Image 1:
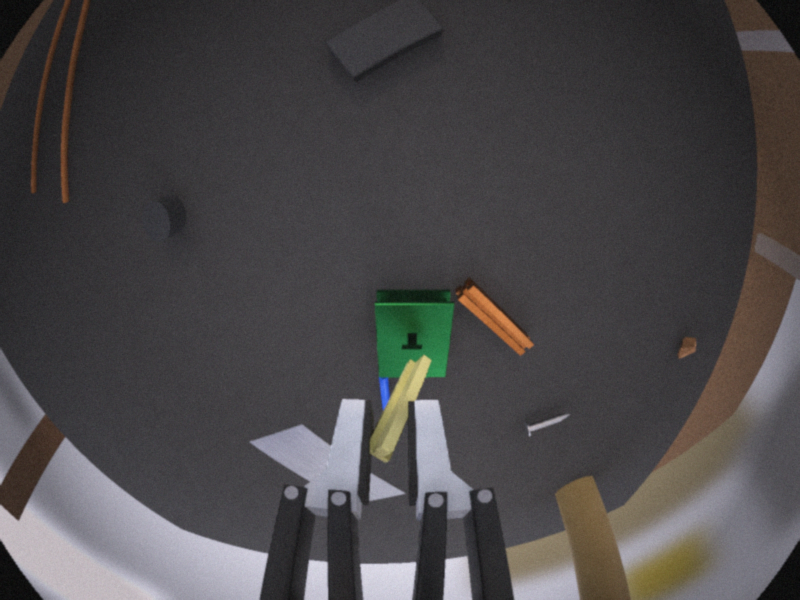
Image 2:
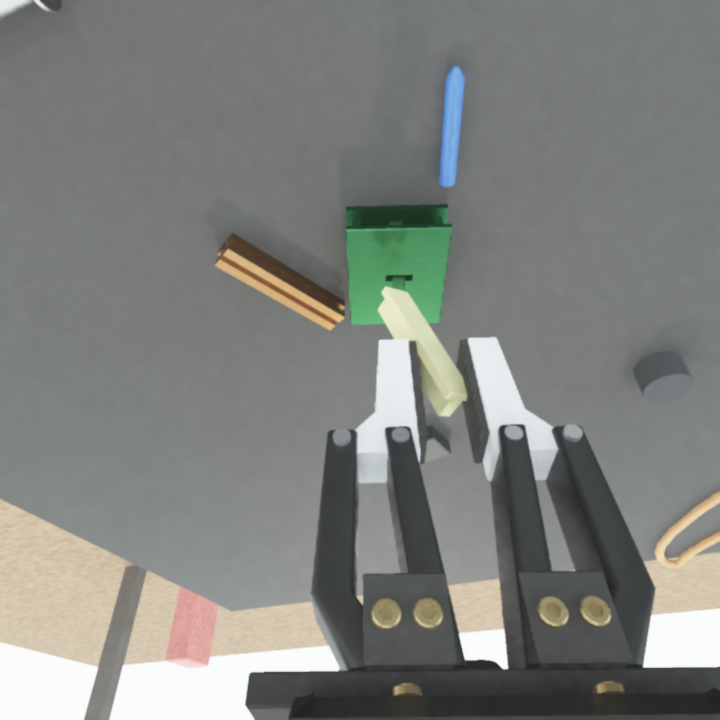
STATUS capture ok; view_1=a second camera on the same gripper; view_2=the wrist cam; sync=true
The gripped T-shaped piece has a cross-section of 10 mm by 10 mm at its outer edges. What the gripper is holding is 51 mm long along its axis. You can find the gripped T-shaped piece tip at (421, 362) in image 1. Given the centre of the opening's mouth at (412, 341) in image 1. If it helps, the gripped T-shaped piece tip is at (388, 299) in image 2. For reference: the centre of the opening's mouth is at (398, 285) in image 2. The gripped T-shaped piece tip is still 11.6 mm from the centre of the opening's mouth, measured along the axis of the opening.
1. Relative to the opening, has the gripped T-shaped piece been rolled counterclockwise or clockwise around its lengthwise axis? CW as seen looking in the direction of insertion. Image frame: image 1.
Clockwise

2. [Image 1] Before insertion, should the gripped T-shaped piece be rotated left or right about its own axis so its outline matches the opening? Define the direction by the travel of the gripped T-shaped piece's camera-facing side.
Left
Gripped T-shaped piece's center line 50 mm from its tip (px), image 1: (381, 450)
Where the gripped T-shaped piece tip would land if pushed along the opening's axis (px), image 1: (420, 347)
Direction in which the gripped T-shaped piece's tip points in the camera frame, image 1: [0.34, -0.48, 0.81]
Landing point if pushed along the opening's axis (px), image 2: (387, 278)

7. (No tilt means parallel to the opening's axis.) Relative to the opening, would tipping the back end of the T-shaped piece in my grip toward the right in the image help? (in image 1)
Yes
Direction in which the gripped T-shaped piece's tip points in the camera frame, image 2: [-0.34, -0.70, 0.63]

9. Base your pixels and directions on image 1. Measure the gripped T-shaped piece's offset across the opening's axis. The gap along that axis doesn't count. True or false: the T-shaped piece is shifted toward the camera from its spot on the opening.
False
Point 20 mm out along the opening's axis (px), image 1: (413, 368)
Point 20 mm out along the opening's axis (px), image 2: (401, 323)
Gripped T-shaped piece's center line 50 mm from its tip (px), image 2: (451, 403)
